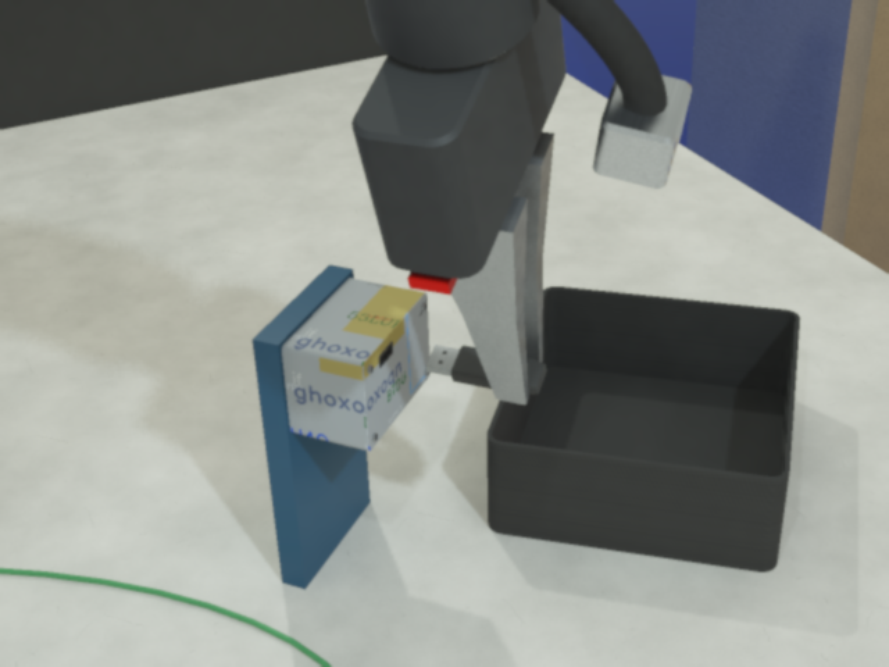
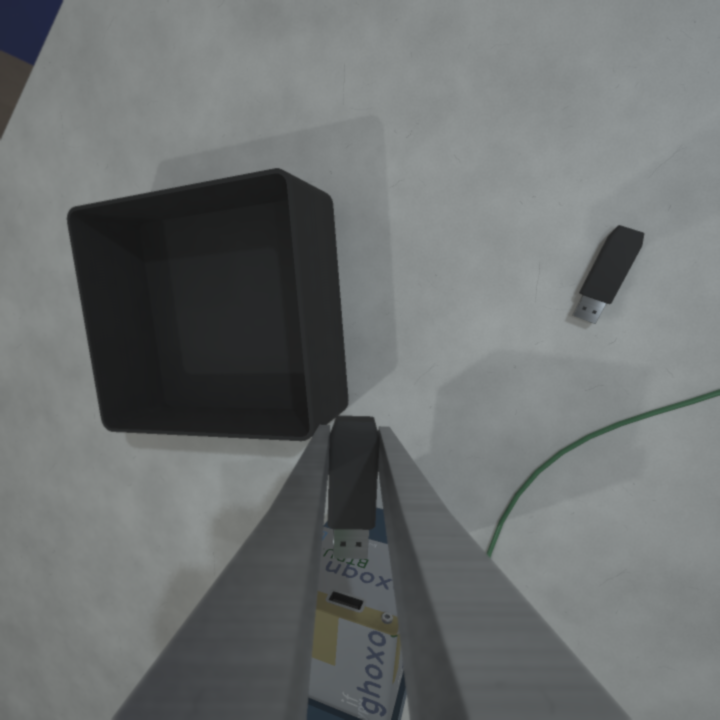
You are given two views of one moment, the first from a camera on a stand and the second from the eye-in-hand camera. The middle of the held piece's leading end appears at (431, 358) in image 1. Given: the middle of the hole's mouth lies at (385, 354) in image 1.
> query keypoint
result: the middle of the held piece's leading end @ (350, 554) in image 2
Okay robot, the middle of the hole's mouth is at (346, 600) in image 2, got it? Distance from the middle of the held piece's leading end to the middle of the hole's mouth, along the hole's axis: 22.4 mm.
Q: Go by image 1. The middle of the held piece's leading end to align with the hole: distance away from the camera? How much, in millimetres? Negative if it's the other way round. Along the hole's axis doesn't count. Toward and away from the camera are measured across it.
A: 4
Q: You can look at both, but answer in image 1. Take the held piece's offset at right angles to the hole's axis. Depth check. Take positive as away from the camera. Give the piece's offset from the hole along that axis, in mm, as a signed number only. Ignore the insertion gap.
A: -4
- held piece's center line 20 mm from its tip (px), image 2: (352, 502)
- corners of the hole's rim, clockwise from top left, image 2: (333, 591), (364, 600), (359, 610), (328, 600)
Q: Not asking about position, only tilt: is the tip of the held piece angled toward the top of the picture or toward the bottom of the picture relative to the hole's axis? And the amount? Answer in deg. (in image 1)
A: down, 1°
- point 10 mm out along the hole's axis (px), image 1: (406, 359)
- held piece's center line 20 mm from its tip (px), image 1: (474, 366)
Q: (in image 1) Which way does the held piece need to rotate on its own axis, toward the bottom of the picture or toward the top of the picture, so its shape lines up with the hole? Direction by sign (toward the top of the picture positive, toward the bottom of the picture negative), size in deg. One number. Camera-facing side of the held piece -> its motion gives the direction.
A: 20
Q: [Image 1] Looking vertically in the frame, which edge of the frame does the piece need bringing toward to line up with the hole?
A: The bottom edge
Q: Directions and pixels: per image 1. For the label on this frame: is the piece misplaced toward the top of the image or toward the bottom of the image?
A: Top
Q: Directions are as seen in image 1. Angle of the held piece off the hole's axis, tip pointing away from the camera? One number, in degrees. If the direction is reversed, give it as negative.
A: -2
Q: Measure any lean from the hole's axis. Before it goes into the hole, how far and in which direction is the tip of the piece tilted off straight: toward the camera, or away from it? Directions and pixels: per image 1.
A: 2° toward the camera
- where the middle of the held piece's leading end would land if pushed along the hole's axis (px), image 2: (345, 610)
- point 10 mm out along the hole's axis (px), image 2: (348, 576)
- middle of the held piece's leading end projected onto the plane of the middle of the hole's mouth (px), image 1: (384, 348)
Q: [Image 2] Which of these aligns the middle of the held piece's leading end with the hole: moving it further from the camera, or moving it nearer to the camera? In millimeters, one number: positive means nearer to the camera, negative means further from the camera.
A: -4
